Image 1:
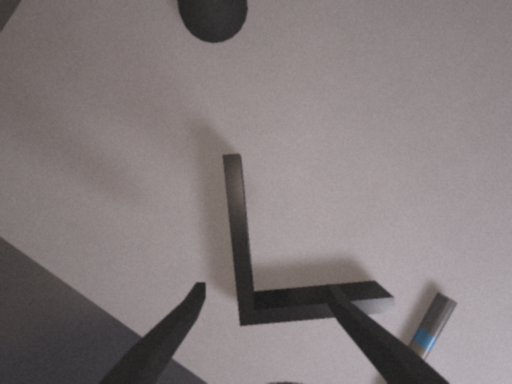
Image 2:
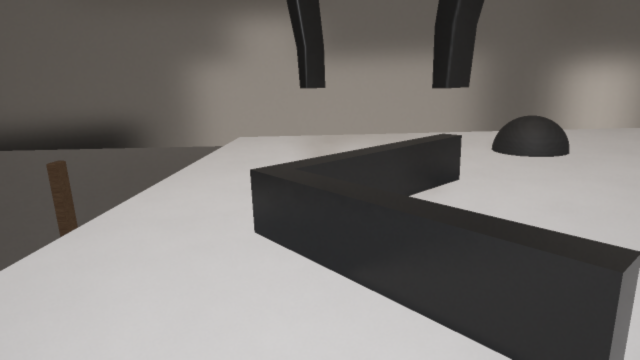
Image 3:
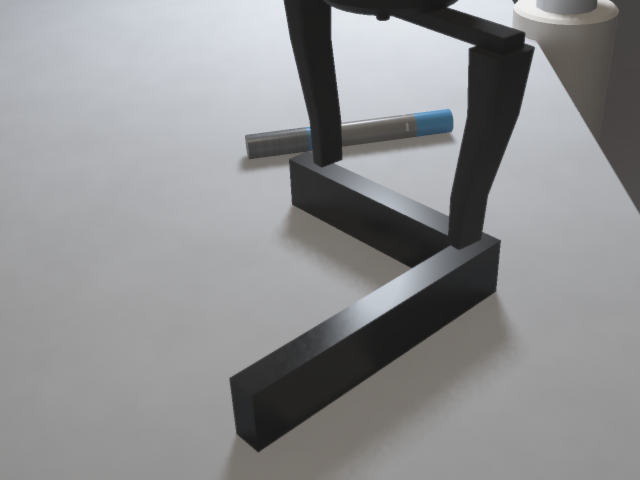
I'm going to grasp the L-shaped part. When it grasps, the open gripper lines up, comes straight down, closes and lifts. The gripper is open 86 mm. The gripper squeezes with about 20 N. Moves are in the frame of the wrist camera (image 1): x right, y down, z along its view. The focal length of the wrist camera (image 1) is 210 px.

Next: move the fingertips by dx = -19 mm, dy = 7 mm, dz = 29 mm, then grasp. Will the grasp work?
No.
